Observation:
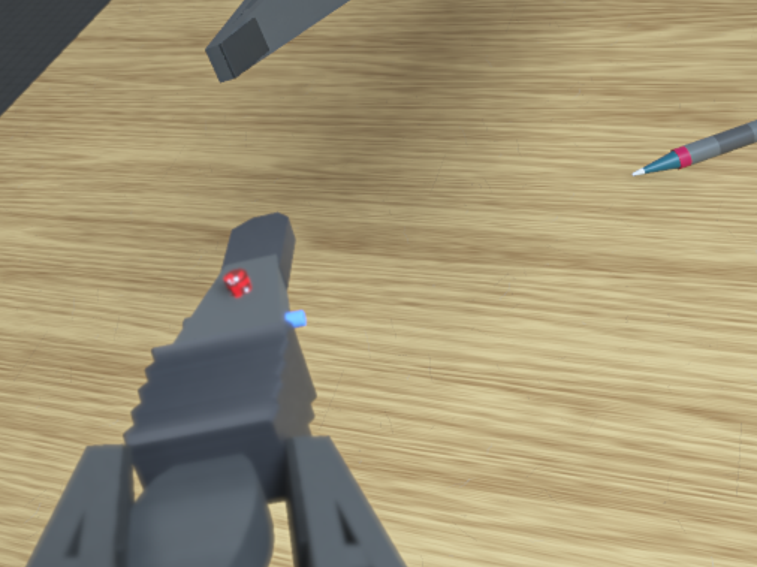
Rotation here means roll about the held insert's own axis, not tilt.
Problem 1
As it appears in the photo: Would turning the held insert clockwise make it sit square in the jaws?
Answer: yes
